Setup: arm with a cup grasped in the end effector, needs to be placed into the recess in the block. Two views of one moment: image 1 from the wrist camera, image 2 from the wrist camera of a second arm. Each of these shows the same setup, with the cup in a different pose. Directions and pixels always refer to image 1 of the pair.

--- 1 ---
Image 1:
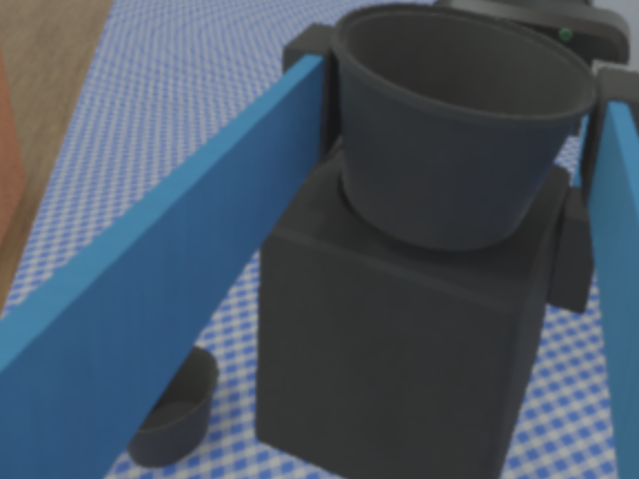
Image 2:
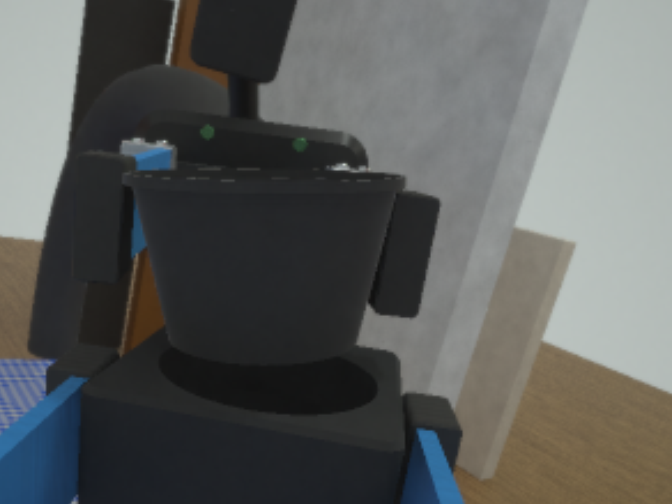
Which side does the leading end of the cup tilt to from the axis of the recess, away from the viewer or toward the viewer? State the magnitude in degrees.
Away, 1°

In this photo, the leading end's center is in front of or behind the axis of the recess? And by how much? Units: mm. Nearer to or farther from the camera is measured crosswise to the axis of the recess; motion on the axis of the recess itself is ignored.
In front, 9.1 mm

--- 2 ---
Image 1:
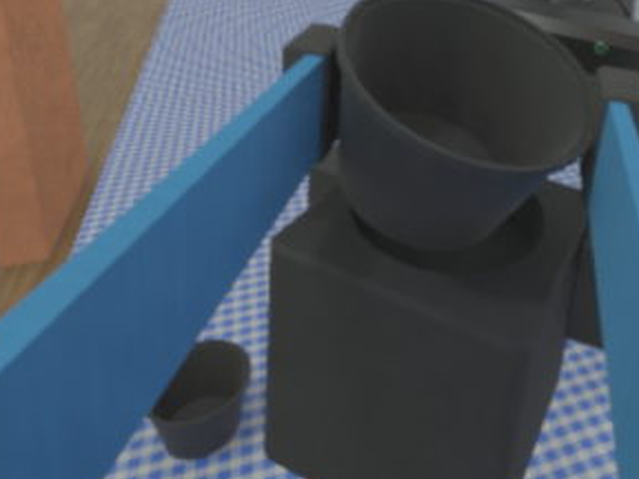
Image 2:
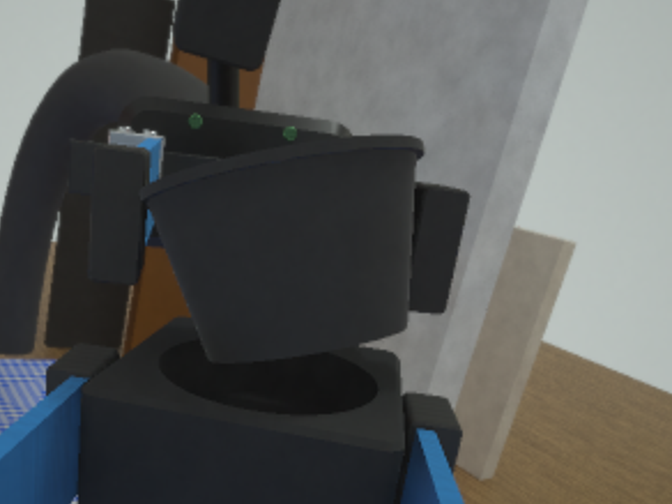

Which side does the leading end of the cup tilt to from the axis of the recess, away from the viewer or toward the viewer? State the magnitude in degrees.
Away, 14°

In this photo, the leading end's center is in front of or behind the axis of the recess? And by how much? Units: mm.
Behind, 1.3 mm

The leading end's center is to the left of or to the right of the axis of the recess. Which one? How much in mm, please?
Left, 6.7 mm

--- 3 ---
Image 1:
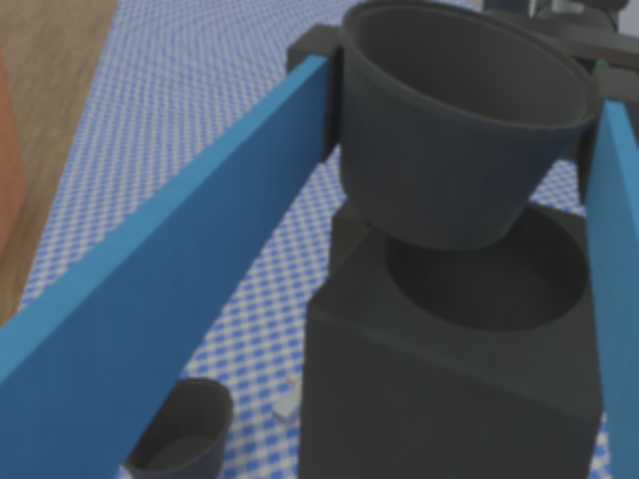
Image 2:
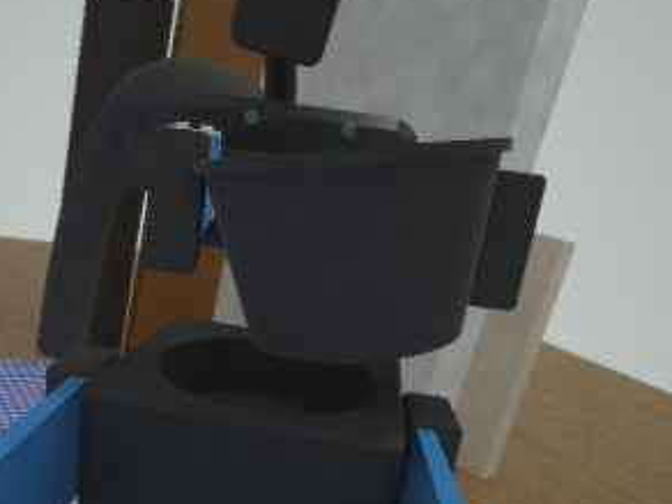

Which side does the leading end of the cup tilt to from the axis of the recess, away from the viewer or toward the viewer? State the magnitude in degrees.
Away, 1°

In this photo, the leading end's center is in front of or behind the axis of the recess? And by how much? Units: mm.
Behind, 5.2 mm

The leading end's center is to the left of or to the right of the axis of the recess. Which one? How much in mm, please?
Left, 14.9 mm

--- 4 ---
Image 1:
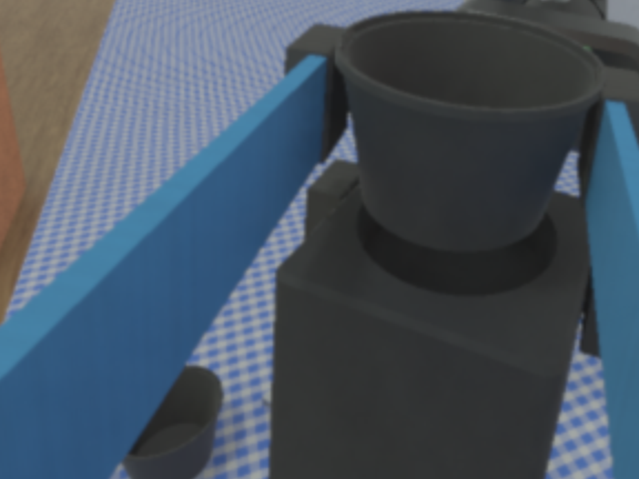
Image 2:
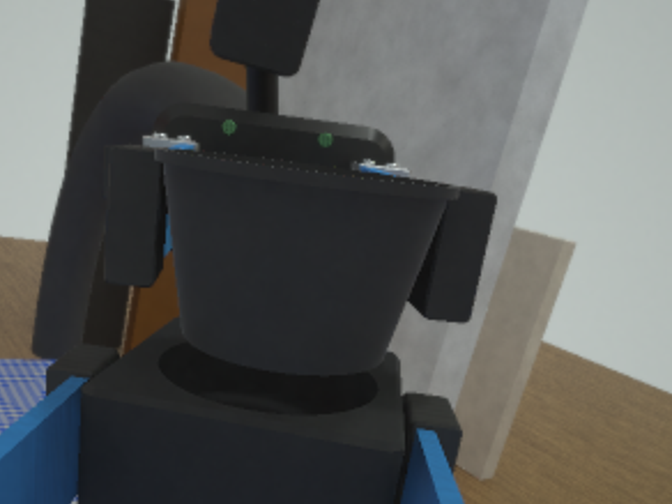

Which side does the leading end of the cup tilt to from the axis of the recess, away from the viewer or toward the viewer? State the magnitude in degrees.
0°

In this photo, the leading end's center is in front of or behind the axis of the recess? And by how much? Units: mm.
Behind, 1.3 mm

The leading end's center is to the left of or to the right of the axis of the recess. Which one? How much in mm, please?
Left, 1.9 mm

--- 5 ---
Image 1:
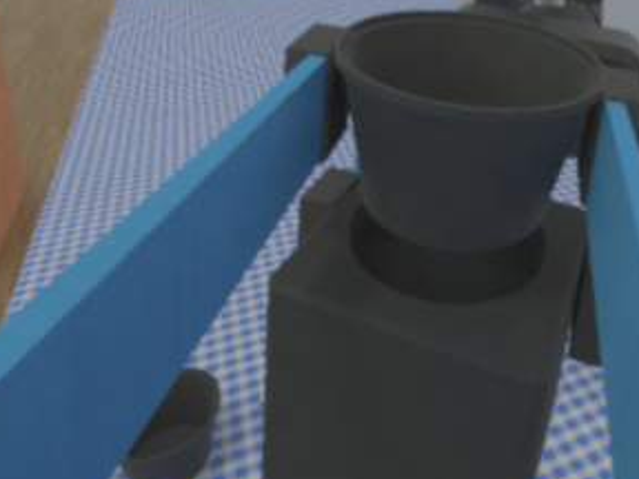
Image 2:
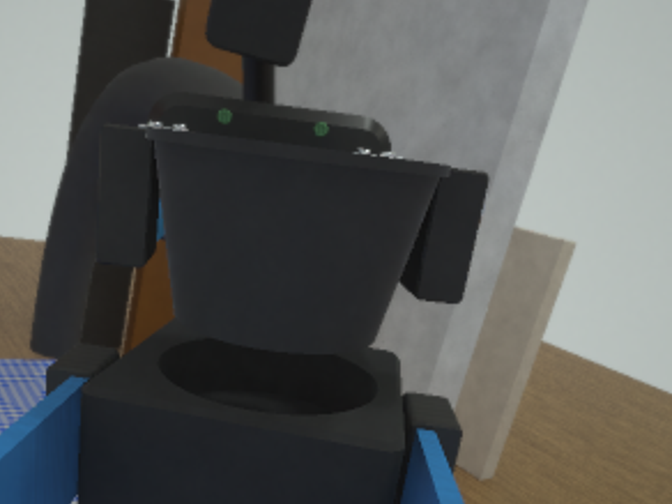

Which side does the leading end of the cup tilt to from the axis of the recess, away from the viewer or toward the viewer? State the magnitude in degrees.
0°

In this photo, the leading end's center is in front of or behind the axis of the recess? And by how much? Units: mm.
0.0 mm

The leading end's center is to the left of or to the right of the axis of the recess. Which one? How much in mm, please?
0.0 mm

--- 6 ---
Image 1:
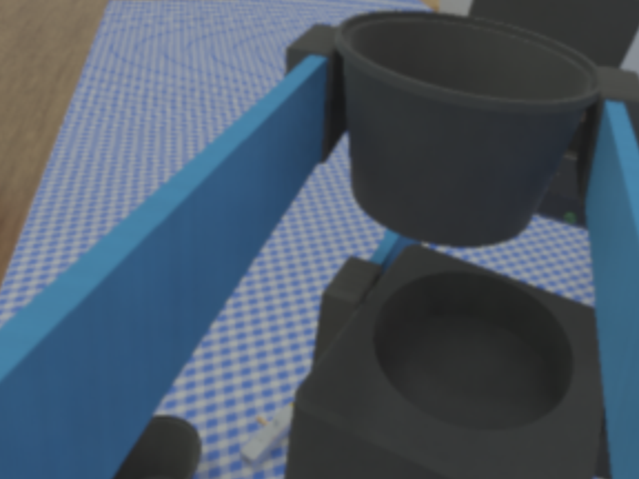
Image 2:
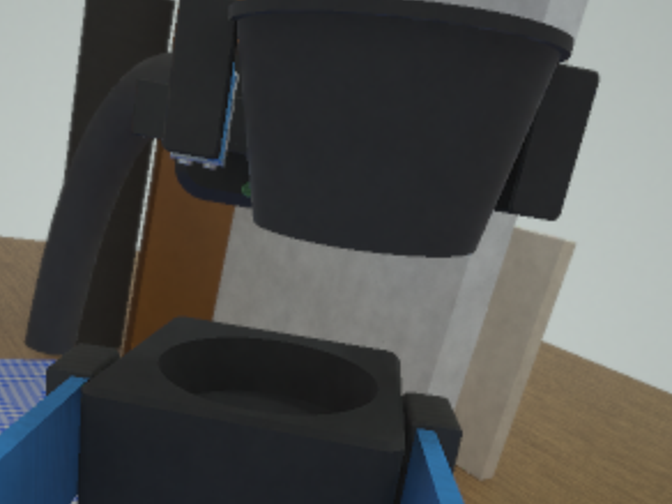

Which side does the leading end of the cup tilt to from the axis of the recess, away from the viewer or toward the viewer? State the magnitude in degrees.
Toward, 2°

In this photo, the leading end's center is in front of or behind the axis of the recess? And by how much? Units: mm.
Behind, 6.2 mm

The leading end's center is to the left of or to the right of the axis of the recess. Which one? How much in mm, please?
Left, 13.3 mm
